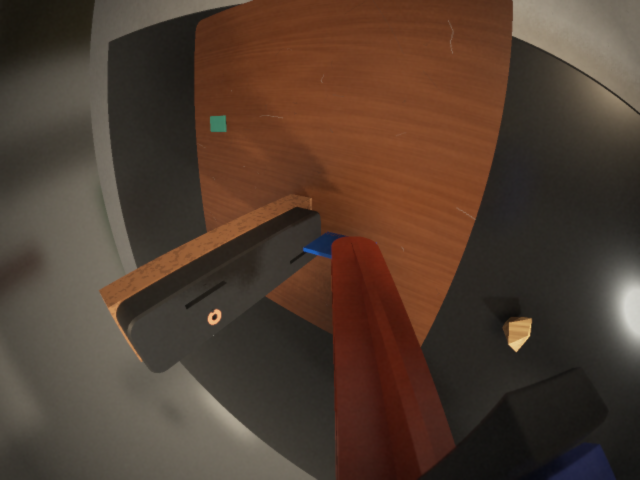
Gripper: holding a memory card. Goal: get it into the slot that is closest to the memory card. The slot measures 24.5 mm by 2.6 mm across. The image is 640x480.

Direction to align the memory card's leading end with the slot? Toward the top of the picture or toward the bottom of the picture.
Down
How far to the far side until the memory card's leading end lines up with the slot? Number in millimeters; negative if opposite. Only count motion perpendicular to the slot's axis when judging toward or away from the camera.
14.2
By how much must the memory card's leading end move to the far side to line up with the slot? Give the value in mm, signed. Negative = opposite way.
14.2
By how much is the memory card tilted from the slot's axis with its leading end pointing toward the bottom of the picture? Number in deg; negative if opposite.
3
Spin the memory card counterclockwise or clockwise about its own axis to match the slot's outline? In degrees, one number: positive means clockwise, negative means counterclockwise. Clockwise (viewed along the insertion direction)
-2
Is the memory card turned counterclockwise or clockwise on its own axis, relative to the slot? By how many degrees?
Clockwise, 2 degrees
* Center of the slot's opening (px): [302, 254]
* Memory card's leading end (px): [315, 240]
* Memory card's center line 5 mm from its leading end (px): [323, 242]
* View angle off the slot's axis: 57 degrees
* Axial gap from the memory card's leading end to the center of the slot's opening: 14.9 mm
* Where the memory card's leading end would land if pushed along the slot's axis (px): [295, 234]
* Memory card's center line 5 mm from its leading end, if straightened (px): [323, 242]
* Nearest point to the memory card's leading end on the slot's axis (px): [321, 260]
